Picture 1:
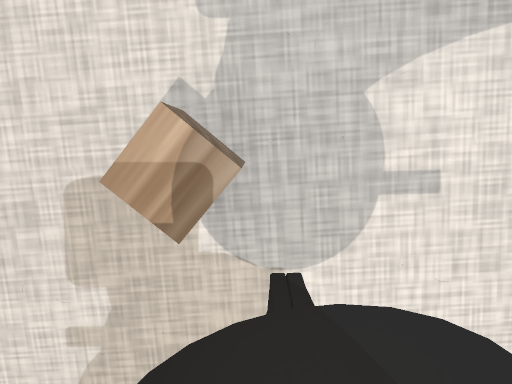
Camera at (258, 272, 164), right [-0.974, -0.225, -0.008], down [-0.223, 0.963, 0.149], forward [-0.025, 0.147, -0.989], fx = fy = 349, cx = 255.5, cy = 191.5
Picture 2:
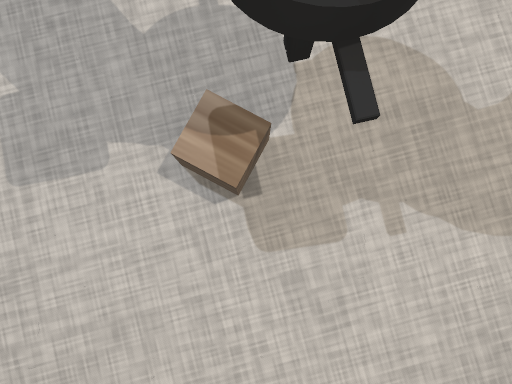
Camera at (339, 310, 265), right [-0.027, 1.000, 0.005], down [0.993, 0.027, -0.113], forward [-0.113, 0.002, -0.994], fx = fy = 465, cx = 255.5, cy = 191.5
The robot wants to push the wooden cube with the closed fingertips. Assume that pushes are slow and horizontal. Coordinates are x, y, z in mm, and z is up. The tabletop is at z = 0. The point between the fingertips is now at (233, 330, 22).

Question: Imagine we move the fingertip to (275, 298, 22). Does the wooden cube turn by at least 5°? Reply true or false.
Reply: false

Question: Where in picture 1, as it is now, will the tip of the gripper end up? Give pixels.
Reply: (205, 191)

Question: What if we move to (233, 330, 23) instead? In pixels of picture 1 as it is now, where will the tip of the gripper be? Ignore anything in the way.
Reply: (286, 287)

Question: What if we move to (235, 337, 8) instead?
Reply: (276, 286)

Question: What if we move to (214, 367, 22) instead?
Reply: (306, 371)

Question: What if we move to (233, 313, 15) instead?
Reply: (294, 243)
